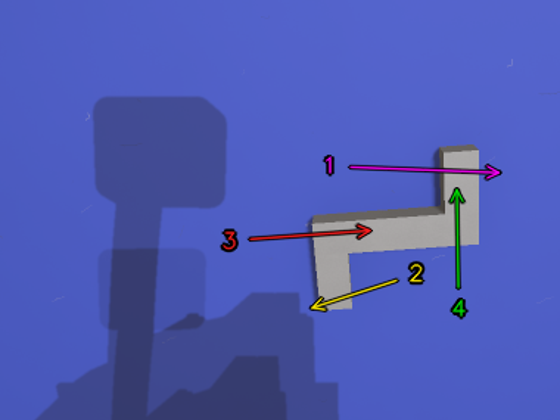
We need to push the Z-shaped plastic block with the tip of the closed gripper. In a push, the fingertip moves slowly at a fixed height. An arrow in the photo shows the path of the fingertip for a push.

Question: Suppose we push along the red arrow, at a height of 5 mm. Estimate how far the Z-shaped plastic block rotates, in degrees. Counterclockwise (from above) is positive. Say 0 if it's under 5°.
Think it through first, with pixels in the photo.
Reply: The push goes from (250, 239) to (369, 230).
In the photo, it goes mostly right.
The center of mass is at (394, 229).
The push's line passes through the center of mass.
Pushing right, through the center of mass, slides it with almost no turn.
Answer: 0
